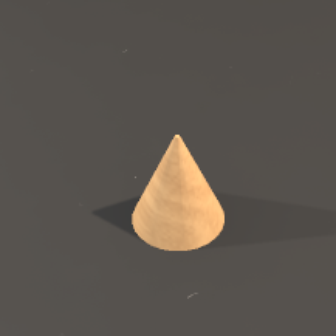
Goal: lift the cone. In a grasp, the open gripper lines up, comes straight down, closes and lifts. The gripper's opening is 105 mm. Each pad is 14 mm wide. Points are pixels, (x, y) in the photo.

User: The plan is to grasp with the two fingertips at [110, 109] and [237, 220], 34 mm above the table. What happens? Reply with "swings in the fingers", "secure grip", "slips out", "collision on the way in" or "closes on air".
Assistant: secure grip
